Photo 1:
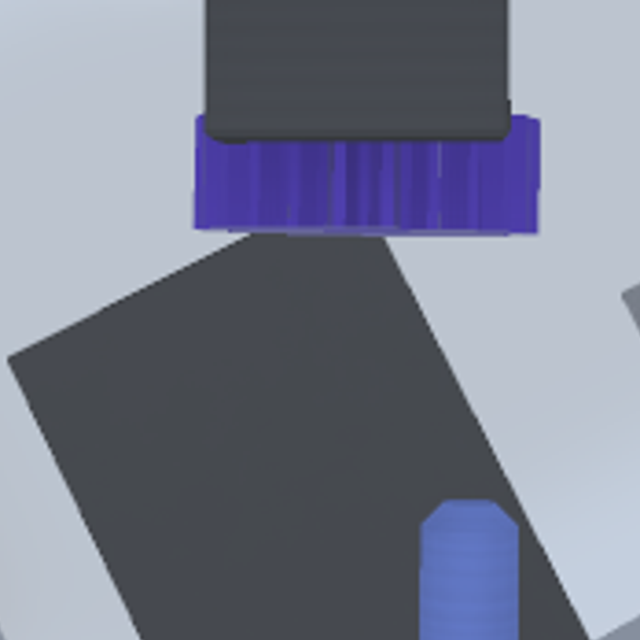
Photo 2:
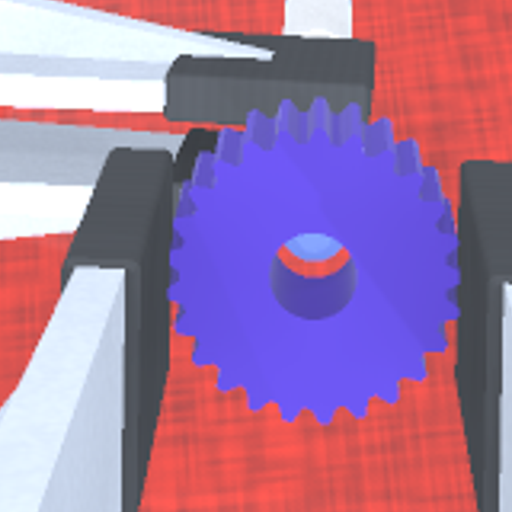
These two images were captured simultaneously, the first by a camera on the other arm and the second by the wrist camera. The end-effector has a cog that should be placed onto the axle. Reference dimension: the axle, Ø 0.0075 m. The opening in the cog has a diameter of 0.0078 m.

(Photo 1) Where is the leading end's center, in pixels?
(366, 232)
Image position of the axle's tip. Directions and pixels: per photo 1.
(470, 502)
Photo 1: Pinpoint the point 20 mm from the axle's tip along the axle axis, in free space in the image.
(473, 238)
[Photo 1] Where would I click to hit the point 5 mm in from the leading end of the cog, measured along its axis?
(368, 167)
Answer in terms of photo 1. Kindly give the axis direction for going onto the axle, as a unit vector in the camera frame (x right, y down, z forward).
[-0.01, 1.00, -0.09]
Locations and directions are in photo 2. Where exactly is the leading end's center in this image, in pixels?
(313, 236)
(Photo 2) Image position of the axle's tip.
(313, 234)
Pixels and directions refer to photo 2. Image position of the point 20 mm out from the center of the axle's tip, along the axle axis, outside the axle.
(311, 320)
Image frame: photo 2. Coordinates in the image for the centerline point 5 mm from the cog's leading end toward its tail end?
(313, 259)
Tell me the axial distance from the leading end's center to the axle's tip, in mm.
20.4
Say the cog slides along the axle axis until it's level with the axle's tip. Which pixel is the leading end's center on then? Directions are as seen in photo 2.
(315, 159)
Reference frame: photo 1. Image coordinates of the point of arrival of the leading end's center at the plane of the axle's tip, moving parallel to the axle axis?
(362, 500)
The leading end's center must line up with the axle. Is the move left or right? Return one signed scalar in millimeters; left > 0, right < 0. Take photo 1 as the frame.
-8.3
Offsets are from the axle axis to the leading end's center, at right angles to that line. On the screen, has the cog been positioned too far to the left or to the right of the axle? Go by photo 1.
It has been positioned too far to the left.
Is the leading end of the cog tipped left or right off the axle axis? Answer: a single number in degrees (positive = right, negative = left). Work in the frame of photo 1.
0
